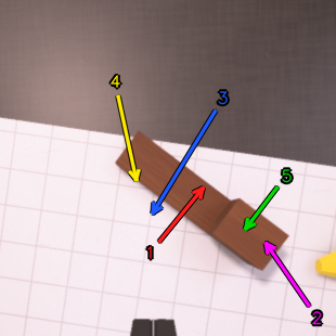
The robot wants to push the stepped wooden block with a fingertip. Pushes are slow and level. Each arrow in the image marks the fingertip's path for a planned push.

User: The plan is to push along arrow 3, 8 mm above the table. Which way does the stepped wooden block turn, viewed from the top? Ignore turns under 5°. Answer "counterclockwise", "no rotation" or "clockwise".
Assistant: counterclockwise
